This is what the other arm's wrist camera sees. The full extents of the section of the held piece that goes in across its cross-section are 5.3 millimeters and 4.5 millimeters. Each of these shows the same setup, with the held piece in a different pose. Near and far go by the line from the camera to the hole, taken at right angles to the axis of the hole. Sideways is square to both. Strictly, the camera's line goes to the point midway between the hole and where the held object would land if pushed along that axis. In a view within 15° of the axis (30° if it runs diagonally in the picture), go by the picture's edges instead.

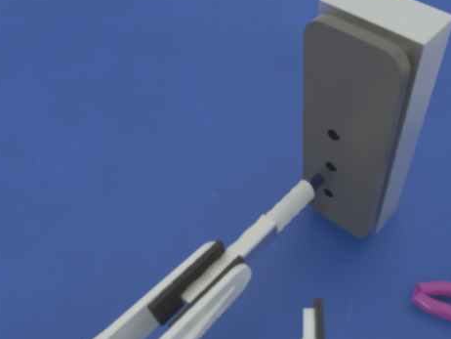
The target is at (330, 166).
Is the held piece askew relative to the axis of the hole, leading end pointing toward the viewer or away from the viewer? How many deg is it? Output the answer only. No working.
0.0 degrees
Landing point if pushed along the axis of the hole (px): (330, 166)
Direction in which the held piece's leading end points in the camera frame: [0.62, -0.63, 0.46]
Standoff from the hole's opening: 0.7 cm

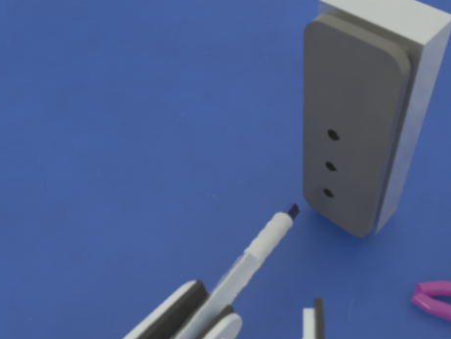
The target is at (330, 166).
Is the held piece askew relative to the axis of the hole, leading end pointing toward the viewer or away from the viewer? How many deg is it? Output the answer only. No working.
9.2 degrees away
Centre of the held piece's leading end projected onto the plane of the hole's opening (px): (329, 171)
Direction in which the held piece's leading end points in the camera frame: [0.50, -0.63, 0.59]
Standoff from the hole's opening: 2.4 cm

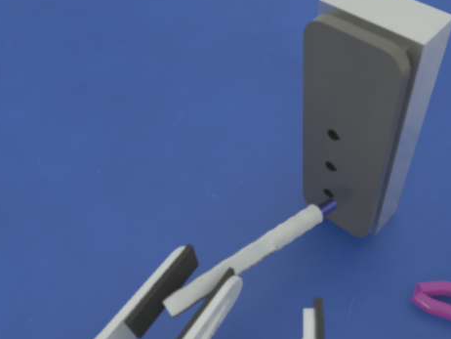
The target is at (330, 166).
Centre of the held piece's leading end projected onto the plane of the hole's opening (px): (354, 179)
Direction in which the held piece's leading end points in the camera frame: [0.79, -0.50, 0.37]
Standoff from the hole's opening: 1.5 cm

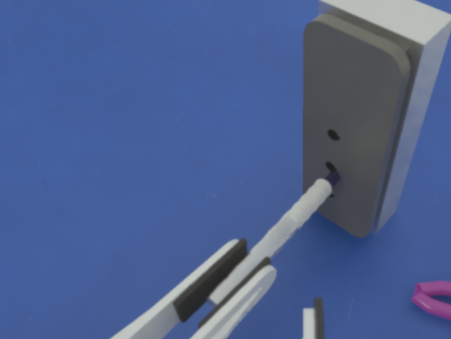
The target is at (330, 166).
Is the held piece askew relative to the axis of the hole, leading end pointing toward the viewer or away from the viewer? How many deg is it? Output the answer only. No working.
1.3 degrees away
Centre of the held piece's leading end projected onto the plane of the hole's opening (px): (338, 171)
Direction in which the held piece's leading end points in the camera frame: [0.59, -0.65, 0.48]
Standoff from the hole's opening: 0.2 cm

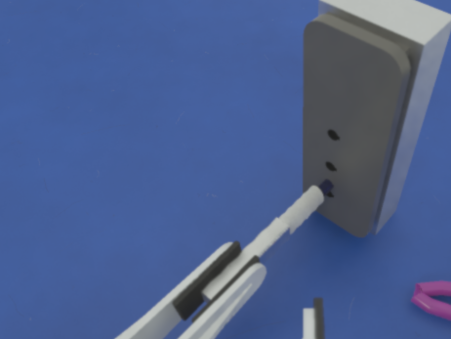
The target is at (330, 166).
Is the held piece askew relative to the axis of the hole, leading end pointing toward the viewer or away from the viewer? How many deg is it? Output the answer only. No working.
1.0 degrees away
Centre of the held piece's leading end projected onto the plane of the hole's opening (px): (328, 182)
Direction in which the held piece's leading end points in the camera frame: [0.63, -0.62, 0.47]
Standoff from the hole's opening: 0.0 cm

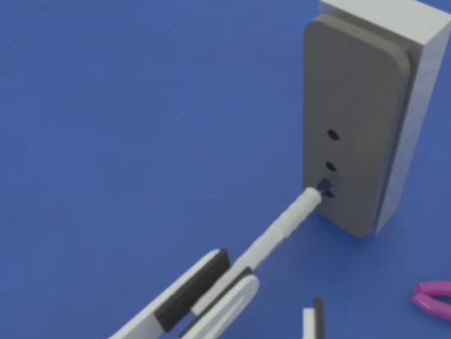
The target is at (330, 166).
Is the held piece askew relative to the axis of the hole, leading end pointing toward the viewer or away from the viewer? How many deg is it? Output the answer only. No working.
5.1 degrees toward
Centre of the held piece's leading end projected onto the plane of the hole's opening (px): (337, 170)
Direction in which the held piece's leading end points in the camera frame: [0.64, -0.67, 0.38]
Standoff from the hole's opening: 0.7 cm

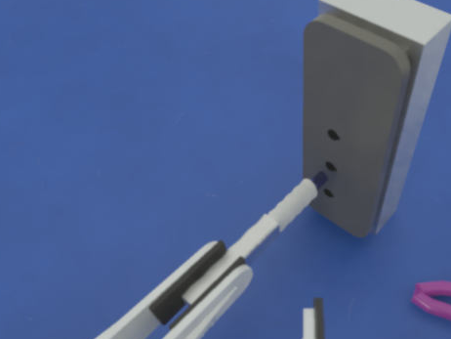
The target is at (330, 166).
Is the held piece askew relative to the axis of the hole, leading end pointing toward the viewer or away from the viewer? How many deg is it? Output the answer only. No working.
2.0 degrees toward
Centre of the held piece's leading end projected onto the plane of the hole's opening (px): (333, 164)
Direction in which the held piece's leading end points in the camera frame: [0.64, -0.64, 0.43]
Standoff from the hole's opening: 0.7 cm

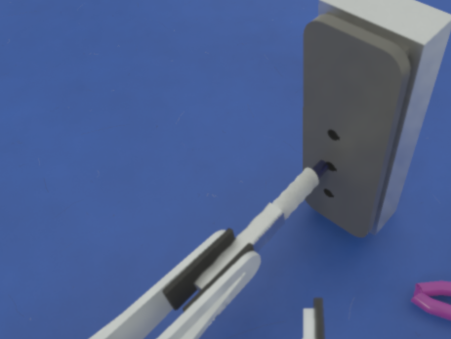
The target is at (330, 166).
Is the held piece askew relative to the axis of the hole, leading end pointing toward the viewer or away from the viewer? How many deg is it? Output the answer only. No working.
2.2 degrees toward
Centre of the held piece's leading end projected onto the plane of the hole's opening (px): (324, 163)
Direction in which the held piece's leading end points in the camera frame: [0.61, -0.67, 0.42]
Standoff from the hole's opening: 0.0 cm
